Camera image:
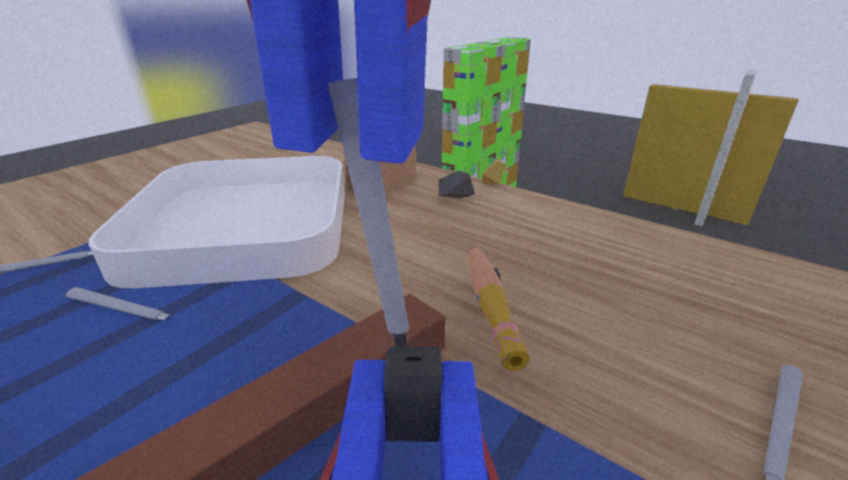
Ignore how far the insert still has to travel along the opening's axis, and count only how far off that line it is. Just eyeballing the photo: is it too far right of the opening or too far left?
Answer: It's too far left.
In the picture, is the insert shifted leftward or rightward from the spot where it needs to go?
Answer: It's shifted leftward.
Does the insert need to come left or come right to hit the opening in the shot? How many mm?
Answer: Right, 3 mm
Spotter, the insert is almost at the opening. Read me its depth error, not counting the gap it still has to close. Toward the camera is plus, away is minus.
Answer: -6 mm
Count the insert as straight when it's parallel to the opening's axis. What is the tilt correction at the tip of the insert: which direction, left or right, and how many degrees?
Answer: Left, 8.9°
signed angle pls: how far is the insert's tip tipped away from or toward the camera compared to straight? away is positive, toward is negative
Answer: +8.0°
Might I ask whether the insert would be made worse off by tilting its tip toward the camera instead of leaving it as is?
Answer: No
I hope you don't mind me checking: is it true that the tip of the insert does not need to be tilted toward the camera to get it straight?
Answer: No
